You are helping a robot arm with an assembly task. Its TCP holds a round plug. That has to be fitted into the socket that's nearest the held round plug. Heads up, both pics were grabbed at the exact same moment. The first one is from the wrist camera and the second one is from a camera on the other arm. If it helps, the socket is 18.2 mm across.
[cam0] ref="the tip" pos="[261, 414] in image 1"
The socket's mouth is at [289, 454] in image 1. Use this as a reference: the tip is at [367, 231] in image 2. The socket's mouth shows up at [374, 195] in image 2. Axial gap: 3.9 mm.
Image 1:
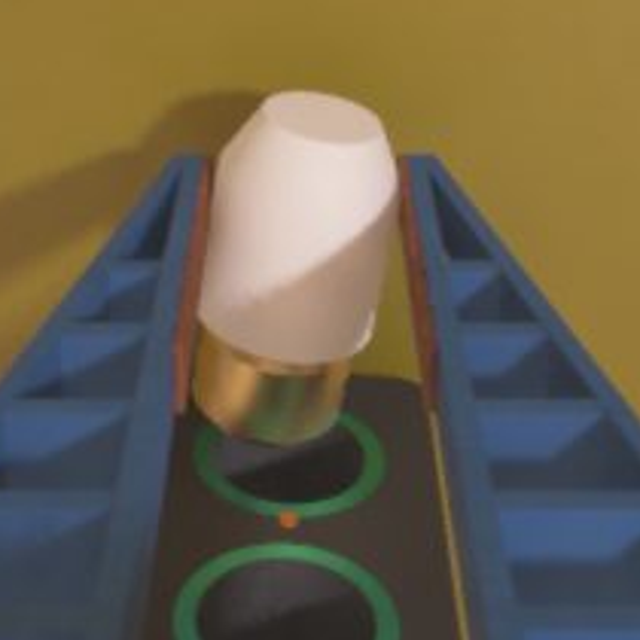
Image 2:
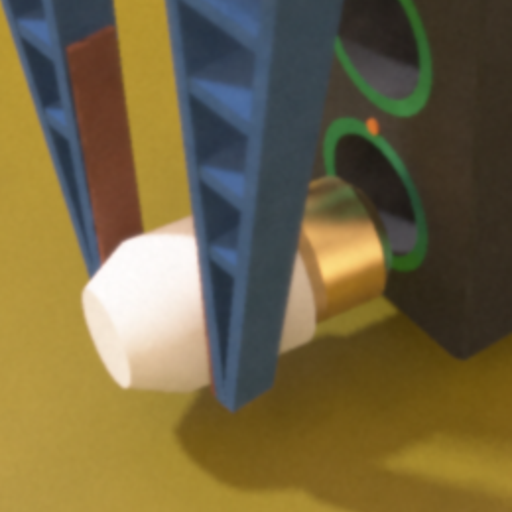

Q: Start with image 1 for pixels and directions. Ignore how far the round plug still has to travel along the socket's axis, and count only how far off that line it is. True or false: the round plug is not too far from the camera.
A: False

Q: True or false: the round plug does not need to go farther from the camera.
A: True

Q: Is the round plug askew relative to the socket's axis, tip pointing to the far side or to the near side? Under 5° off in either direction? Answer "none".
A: none

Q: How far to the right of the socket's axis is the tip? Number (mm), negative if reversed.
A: -4

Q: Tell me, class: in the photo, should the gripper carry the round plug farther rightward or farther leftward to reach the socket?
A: It should carry it farther rightward.

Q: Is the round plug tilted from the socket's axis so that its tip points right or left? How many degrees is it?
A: Left, 7°

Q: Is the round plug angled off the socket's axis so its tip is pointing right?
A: No
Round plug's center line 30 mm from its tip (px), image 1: [308, 186]
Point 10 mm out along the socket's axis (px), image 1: [294, 379]
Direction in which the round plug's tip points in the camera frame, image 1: [-0.18, 0.94, 0.27]
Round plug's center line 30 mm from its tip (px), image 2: [166, 313]
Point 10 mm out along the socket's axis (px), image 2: [315, 226]
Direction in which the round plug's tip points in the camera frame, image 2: [0.87, -0.38, 0.32]
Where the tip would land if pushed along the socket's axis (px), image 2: [390, 218]
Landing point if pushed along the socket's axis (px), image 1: [260, 443]
